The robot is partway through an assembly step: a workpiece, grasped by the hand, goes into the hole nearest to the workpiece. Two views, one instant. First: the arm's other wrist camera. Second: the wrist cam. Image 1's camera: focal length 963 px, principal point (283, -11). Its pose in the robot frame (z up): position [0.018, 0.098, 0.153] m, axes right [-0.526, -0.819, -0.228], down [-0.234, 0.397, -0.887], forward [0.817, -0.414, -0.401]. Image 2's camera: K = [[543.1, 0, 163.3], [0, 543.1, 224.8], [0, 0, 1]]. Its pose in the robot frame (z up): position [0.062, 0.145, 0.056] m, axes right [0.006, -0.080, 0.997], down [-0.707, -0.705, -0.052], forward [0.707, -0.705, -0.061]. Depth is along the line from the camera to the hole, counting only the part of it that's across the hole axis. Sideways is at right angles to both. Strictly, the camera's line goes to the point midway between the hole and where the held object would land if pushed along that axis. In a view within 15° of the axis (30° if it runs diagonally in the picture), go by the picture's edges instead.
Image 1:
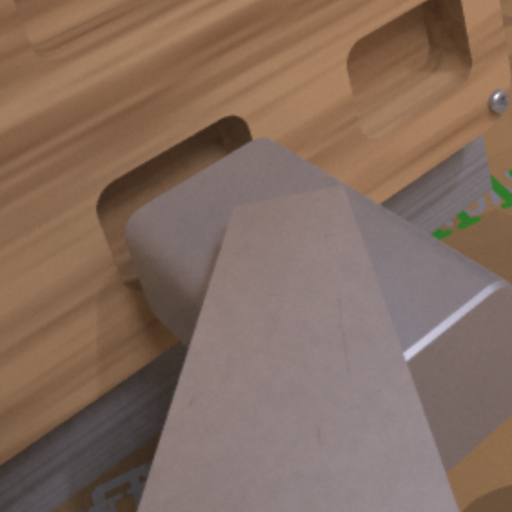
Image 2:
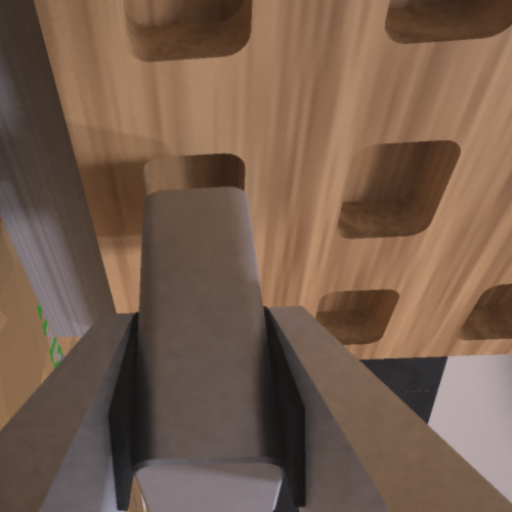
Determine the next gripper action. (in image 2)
It's lined up and straight, so slide it straight in.
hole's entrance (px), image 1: (187, 202)
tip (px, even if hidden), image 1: (213, 224)
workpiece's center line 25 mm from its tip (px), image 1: (300, 293)
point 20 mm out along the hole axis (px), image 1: (248, 250)
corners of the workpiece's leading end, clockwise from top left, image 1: (120, 220), (268, 131), (295, 228), (157, 320)
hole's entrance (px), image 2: (195, 204)
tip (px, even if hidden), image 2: (197, 234)
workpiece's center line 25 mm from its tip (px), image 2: (201, 330)
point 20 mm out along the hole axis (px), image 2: (198, 272)
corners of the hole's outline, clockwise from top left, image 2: (140, 158), (246, 151), (242, 244), (153, 248)
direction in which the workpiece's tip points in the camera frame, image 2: [0.00, -0.74, 0.67]
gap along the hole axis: 9.6 mm
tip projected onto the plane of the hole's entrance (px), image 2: (195, 204)
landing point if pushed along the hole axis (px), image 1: (186, 202)
